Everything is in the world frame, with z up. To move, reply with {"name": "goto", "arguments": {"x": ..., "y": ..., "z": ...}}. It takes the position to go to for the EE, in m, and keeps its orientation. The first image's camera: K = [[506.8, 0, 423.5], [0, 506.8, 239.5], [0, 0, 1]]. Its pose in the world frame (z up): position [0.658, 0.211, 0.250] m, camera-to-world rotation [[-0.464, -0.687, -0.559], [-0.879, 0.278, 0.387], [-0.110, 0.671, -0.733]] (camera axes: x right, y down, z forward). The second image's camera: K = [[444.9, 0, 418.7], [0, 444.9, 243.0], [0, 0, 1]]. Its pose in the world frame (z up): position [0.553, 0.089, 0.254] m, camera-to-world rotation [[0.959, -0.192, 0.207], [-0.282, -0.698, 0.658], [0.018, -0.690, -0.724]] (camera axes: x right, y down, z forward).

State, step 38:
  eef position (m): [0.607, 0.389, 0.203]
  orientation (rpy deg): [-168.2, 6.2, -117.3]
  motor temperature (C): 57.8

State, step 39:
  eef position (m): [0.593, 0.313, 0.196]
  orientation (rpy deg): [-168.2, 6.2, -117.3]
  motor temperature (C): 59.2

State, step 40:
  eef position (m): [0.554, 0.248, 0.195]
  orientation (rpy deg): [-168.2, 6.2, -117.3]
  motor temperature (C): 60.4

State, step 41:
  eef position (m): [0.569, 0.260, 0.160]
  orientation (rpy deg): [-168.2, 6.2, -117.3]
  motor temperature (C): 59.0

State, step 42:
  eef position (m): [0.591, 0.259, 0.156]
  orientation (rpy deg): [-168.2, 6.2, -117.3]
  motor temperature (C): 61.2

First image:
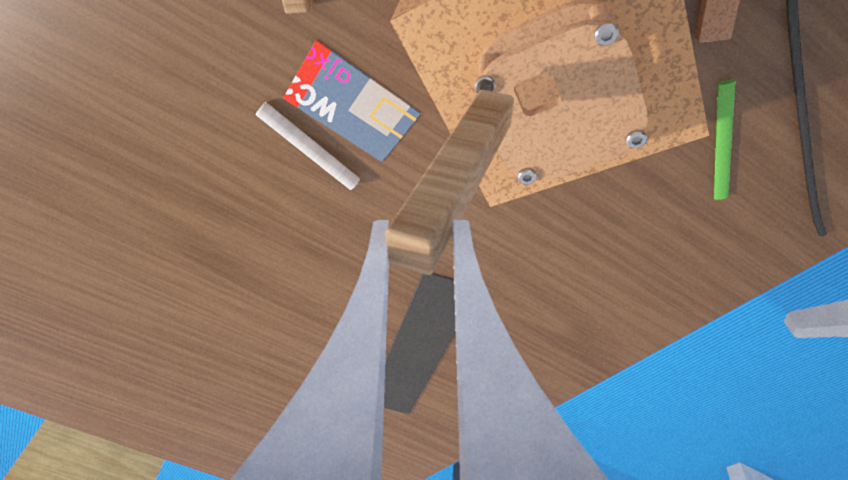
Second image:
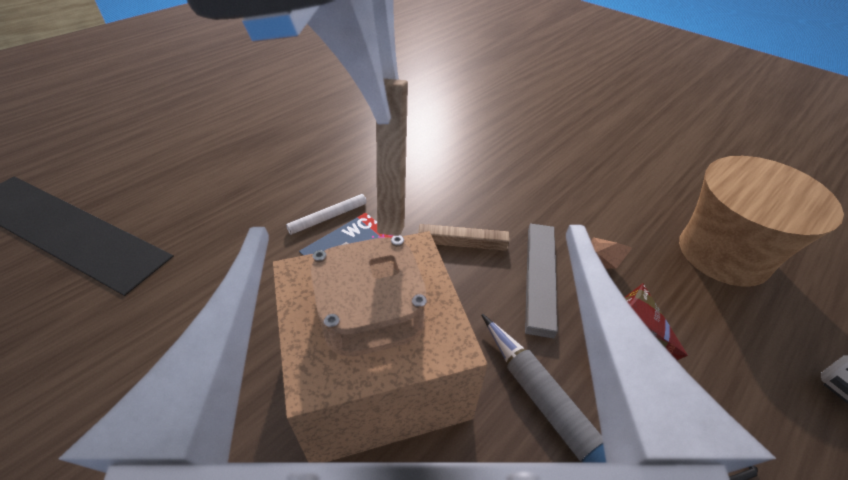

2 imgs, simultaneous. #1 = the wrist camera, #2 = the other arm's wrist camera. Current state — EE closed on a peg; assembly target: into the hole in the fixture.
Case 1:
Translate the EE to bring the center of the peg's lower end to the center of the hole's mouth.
{"name": "goto", "arguments": {"x": 0.584, "y": 0.247, "z": 0.144}}
